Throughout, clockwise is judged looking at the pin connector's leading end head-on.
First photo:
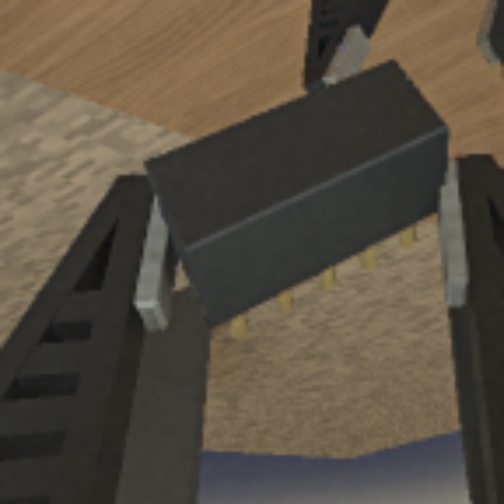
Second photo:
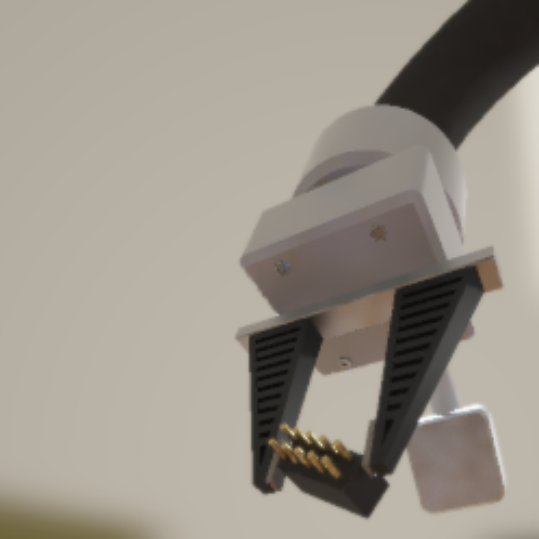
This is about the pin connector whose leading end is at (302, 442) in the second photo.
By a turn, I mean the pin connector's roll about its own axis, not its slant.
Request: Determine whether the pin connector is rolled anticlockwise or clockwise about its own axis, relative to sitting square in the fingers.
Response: clockwise
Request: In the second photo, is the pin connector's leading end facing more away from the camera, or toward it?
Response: toward
